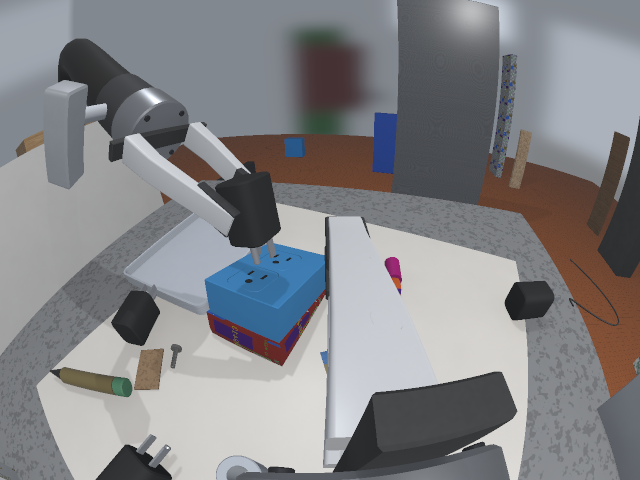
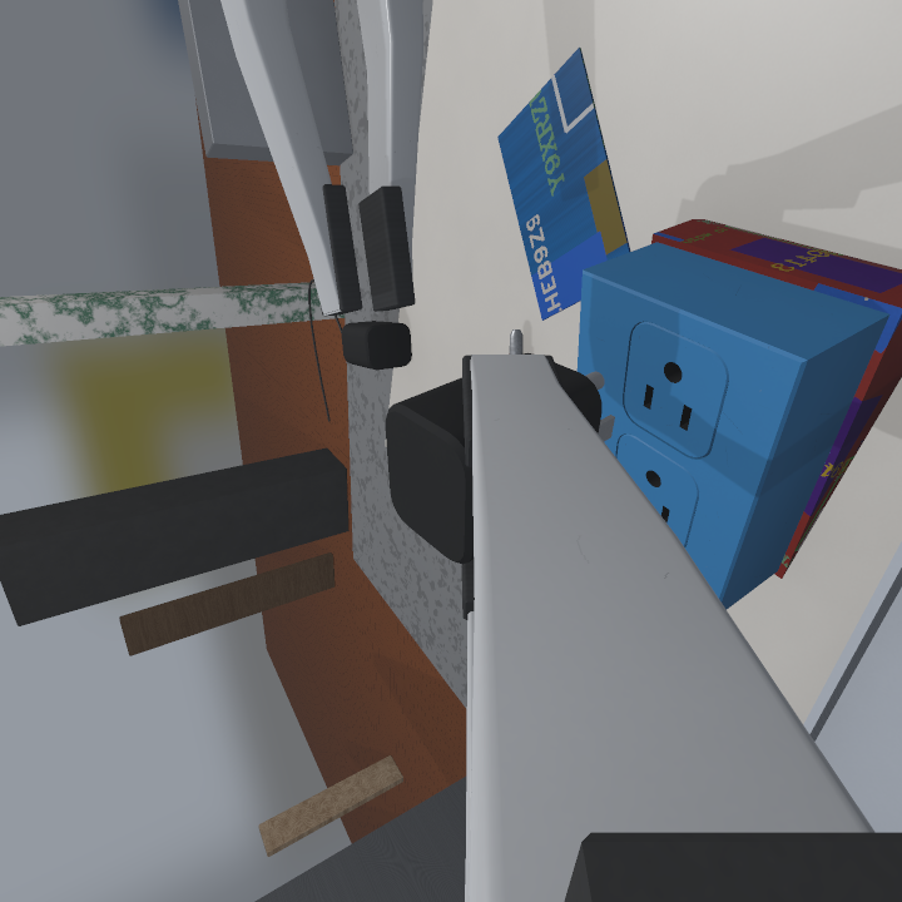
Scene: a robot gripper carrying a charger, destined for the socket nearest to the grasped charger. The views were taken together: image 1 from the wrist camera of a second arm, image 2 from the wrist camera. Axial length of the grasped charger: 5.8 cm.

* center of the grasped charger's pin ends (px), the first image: (262, 259)
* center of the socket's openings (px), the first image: (253, 277)
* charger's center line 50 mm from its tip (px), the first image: (244, 190)
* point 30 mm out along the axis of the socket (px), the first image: (251, 240)
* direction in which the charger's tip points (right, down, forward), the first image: [0.14, 0.90, 0.41]
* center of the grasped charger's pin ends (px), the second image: (594, 399)
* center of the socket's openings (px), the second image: (669, 391)
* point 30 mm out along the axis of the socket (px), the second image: (583, 435)
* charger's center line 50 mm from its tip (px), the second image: (453, 472)
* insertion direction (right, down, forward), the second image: [0.84, -0.40, 0.36]
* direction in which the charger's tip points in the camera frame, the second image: [0.75, -0.36, 0.55]
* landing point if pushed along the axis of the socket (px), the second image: (643, 376)
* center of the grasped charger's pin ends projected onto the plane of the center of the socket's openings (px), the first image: (262, 281)
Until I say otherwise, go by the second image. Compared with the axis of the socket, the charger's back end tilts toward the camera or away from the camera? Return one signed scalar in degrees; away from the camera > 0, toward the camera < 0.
-12.4
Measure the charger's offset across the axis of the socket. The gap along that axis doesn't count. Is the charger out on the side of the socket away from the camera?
Yes
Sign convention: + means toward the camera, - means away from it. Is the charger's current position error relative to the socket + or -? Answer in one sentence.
The error is -.
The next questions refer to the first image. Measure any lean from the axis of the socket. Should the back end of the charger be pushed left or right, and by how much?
Right, 12.4°
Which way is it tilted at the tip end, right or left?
right
